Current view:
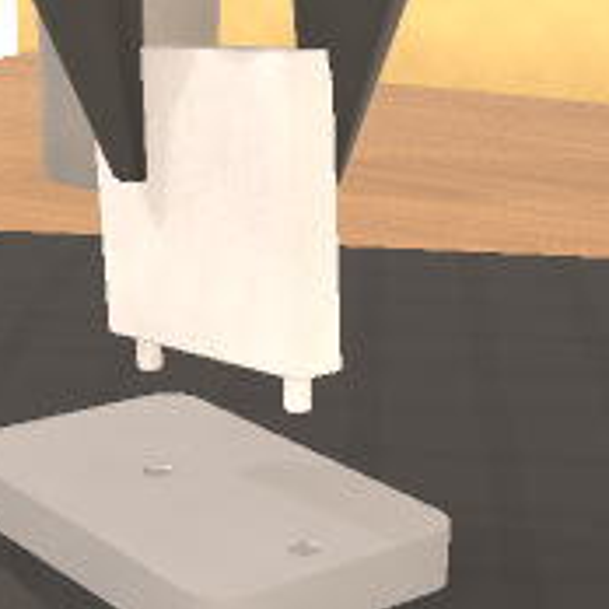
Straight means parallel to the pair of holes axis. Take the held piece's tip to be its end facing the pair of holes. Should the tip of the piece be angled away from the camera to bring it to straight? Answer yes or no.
yes
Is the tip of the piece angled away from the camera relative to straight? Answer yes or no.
no
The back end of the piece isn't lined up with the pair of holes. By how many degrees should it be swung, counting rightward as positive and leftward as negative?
+4°
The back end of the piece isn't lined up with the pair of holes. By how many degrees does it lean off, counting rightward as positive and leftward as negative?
-4°
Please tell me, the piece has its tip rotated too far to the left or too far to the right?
Too far to the right.
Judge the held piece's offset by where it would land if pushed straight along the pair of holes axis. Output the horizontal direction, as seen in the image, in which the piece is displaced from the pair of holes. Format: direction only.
left
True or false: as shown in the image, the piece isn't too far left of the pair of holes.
False
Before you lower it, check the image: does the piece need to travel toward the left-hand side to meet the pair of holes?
No
